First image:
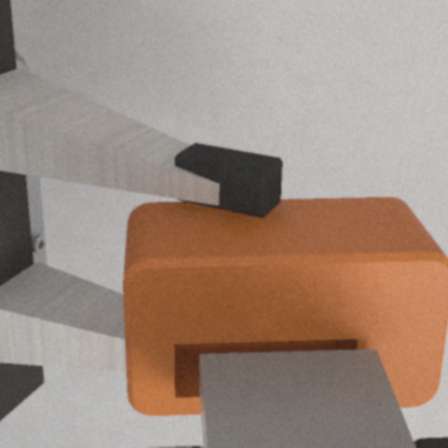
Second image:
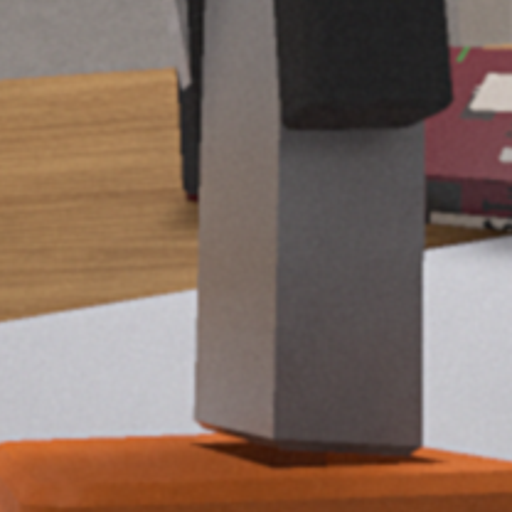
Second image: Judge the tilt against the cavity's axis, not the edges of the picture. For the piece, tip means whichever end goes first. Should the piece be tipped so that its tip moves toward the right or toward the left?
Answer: Its tip should move toward the right.
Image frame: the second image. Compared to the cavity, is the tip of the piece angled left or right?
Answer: Left.
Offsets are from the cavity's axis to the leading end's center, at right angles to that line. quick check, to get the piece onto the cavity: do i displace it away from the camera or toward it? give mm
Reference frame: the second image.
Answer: toward the camera, 3.7 mm
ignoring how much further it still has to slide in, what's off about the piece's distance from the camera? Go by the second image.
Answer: it's too far
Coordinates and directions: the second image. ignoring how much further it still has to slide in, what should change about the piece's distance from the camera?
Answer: make it closer
